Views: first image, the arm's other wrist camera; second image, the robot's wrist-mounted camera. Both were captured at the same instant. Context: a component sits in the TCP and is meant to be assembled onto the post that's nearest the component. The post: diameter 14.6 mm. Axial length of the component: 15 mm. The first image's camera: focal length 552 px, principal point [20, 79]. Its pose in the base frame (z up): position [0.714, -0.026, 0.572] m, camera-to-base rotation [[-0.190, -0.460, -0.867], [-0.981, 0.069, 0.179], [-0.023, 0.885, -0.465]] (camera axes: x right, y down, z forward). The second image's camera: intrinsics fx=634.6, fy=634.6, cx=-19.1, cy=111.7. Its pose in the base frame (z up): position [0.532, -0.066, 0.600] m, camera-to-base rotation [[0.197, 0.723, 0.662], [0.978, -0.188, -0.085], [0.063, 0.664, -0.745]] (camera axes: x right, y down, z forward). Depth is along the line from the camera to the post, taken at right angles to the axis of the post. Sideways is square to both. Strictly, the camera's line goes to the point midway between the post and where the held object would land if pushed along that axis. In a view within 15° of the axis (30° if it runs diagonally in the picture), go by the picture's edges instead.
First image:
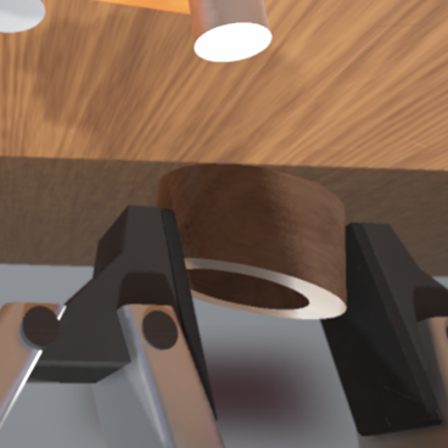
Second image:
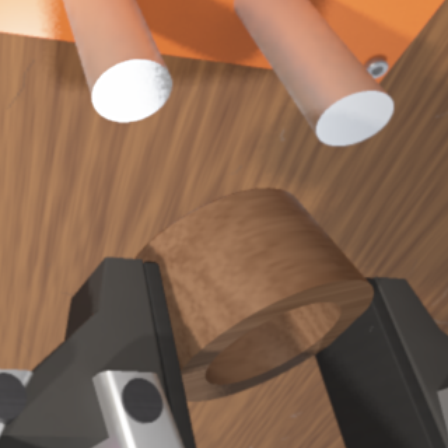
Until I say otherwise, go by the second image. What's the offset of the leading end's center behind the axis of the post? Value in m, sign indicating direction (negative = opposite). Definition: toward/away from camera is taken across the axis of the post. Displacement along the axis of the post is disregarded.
0.0050
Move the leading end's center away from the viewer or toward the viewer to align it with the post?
Toward
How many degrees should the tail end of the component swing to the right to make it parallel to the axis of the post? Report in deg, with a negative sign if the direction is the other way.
-12.0
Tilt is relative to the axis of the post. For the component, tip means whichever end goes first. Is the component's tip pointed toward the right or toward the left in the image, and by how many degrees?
Toward the left, 12.0°
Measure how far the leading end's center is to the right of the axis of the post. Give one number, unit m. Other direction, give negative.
0.0022
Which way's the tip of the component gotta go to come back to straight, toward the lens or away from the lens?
Away
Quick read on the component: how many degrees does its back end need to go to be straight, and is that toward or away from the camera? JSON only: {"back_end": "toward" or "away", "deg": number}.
{"back_end": "toward", "deg": 7.8}
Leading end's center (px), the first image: [245, 199]
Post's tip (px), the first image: [232, 43]
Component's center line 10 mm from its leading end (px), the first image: [241, 257]
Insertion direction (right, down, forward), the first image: [0.02, -0.89, 0.46]
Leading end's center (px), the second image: [209, 253]
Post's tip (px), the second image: [132, 91]
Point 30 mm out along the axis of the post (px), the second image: [180, 221]
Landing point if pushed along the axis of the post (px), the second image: [150, 105]
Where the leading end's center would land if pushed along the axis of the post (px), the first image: [217, 33]
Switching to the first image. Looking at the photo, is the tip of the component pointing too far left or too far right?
It's pointing too far right.
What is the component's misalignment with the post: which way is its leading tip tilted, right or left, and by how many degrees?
Right, 12.2 degrees
